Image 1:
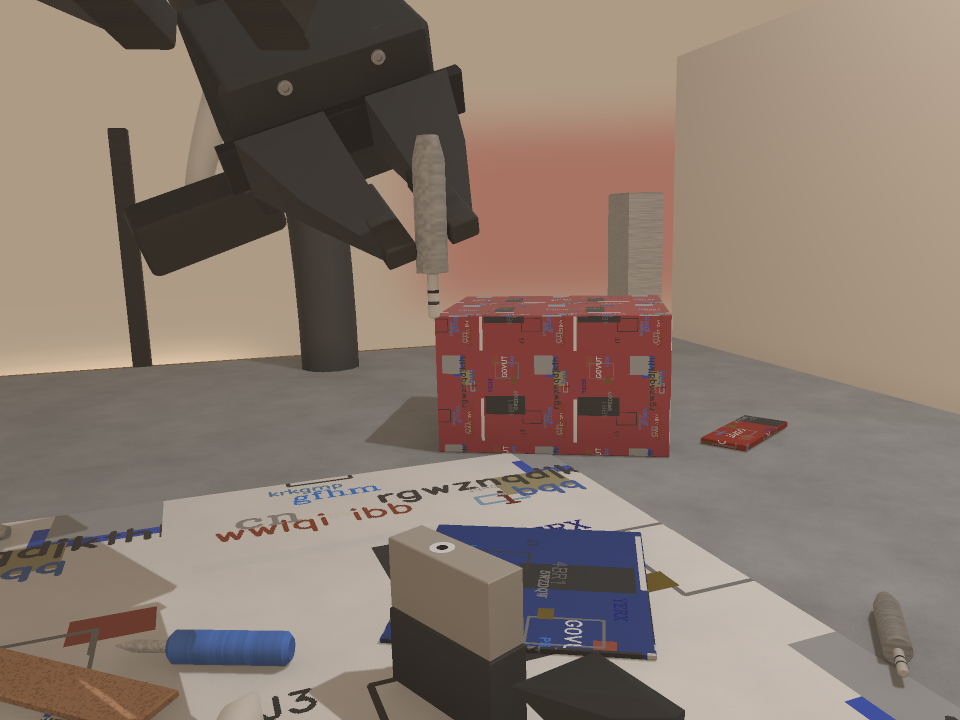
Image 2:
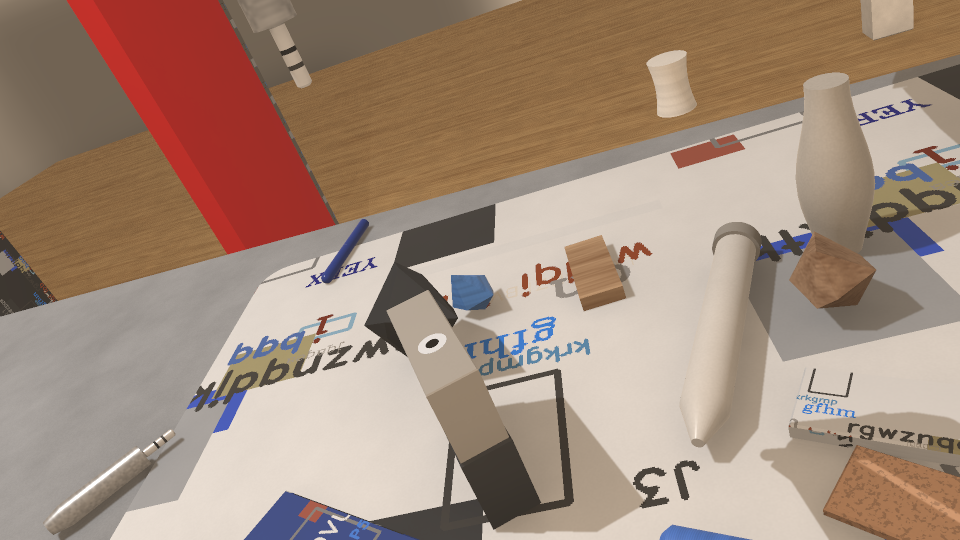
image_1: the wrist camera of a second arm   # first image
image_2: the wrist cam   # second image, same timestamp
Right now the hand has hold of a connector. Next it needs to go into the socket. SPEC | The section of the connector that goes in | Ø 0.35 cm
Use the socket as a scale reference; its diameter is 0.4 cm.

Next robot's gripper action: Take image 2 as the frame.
It's lined up and straight, so guide it straight in.
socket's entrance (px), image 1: (442, 547)
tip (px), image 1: (434, 317)
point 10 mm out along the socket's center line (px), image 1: (441, 518)
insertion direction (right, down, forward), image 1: [0.02, 0.98, 0.18]
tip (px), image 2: (305, 85)
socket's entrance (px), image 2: (432, 343)
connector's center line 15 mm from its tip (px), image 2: (273, 18)
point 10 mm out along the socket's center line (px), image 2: (418, 315)
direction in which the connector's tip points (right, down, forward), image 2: [0.33, 0.81, 0.49]
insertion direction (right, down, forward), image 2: [0.33, 0.81, 0.48]
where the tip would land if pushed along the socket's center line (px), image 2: (432, 343)
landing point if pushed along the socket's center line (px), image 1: (442, 547)
